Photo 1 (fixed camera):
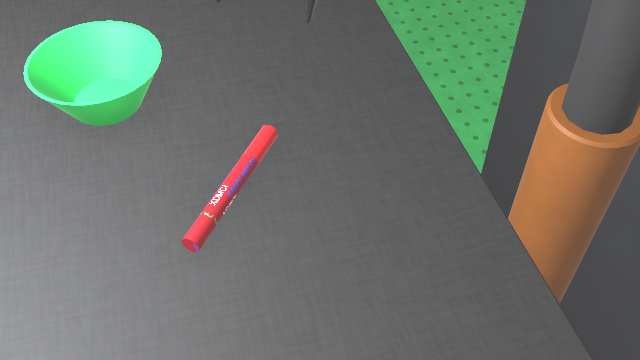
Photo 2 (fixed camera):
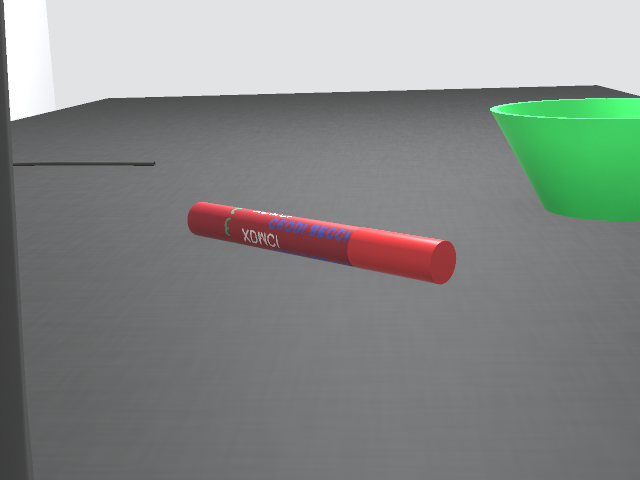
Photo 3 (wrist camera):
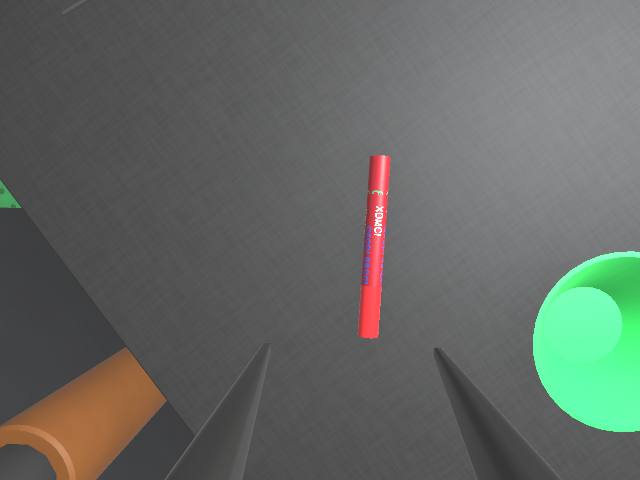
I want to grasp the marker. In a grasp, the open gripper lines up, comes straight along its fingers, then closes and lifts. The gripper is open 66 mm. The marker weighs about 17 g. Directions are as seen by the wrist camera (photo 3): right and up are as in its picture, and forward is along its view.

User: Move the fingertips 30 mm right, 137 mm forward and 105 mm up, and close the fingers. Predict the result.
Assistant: The fingers miss it, and close on air.

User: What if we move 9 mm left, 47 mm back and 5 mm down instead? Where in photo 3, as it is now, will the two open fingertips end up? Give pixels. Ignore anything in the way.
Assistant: (221, 405) and (448, 412)

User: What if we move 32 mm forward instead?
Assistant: (278, 330) and (415, 334)

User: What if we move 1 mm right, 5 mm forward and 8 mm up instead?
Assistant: (274, 326) and (433, 330)

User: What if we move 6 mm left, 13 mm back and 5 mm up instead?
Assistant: (249, 343) and (427, 348)

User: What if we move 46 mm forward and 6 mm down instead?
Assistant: (281, 336) and (409, 340)

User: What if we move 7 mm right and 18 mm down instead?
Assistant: (288, 392) and (452, 397)

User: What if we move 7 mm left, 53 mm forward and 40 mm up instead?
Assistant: (269, 246) and (393, 249)

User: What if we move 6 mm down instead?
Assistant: (270, 360) and (433, 365)
